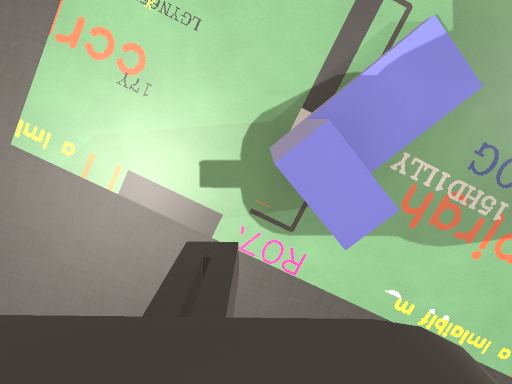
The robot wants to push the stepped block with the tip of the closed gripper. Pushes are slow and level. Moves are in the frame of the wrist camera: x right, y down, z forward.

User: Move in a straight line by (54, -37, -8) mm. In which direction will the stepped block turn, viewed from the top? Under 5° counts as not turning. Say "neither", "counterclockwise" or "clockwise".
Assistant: neither

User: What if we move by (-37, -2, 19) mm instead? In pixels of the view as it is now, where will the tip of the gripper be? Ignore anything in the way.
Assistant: (132, 245)

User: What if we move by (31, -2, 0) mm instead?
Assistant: (294, 252)

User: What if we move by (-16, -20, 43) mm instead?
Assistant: (190, 204)

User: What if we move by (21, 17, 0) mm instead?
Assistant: (266, 303)

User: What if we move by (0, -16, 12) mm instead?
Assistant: (216, 213)

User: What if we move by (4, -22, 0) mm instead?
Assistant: (224, 200)

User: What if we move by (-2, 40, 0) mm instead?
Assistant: (208, 361)
